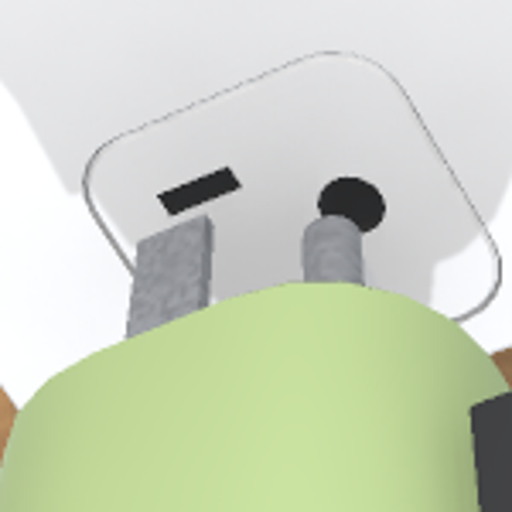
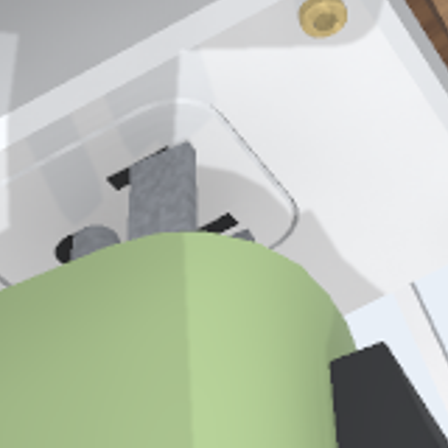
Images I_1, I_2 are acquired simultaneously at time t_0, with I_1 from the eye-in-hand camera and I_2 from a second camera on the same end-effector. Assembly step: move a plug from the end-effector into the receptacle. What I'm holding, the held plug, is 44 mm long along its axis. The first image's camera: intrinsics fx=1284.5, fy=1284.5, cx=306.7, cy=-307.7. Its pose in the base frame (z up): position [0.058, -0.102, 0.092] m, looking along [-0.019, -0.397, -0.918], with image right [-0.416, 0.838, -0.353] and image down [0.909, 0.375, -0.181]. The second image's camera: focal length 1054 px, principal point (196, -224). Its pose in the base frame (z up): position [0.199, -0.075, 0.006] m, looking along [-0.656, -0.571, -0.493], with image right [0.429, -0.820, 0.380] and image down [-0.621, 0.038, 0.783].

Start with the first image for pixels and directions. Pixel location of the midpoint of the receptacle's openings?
(289, 230)
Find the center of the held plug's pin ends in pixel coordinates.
(268, 258)
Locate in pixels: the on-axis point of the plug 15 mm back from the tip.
(266, 424)
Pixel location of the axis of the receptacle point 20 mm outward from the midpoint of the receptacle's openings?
(248, 429)
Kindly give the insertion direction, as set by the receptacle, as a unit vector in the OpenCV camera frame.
[0.13, -0.28, 0.95]
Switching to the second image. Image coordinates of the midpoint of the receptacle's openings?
(131, 224)
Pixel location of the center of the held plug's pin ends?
(148, 217)
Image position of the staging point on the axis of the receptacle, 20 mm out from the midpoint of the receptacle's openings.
(156, 425)
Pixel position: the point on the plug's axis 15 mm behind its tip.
(143, 352)
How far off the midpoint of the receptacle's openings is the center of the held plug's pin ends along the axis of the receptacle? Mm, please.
1.1 mm
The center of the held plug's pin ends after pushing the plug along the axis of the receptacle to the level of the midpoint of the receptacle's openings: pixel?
(146, 208)
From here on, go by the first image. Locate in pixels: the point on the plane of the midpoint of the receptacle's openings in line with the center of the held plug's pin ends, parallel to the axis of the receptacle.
(270, 249)
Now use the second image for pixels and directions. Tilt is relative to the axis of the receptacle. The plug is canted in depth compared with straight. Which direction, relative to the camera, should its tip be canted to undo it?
Toward the camera
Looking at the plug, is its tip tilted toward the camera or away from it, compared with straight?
away
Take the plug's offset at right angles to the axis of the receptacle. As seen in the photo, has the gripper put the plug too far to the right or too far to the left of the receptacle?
It has put it too far to the right.
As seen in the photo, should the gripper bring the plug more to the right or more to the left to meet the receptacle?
It should bring it more to the left.
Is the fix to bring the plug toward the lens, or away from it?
Away from the lens, 2.0 mm.
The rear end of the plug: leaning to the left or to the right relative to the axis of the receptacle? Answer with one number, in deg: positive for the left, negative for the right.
+8
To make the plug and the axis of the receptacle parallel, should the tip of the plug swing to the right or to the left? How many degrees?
8° left
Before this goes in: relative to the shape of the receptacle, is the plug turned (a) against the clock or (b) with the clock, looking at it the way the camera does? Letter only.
b
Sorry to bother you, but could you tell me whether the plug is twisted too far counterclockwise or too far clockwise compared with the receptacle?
Clockwise
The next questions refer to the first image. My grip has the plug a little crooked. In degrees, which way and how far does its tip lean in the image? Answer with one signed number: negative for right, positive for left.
9°
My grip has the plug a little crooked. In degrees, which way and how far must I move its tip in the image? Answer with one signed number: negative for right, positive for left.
-9°
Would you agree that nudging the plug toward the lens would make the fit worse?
No
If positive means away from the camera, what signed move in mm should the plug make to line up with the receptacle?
-2.3 mm
